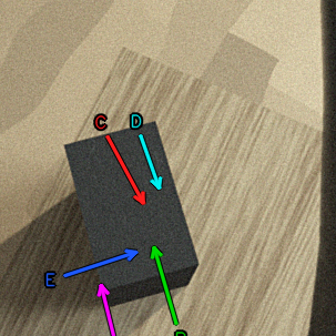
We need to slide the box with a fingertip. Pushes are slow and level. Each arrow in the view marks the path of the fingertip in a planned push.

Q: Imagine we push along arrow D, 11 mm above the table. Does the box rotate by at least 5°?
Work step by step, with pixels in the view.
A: The push goes from (140, 135) to (159, 187).
In the view, it goes mostly down.
The center of mass is at (131, 221). Projected to the push's height, it's at (132, 232).
The push's line passes right of the center of mass.
Pushing down, right of the center of mass, turns it clockwise.
Answer: Yes.
